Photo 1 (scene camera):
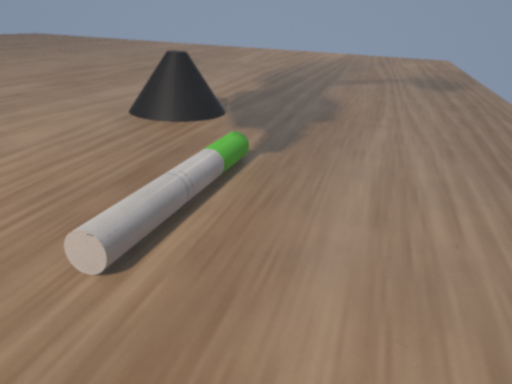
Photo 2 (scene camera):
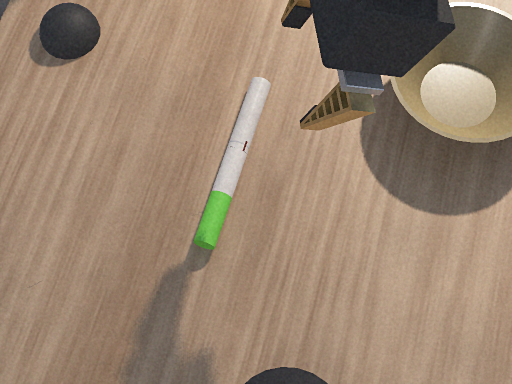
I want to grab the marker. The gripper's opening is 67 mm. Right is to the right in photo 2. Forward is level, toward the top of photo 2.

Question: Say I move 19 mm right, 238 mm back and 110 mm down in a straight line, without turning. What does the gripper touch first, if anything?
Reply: The plastic cone
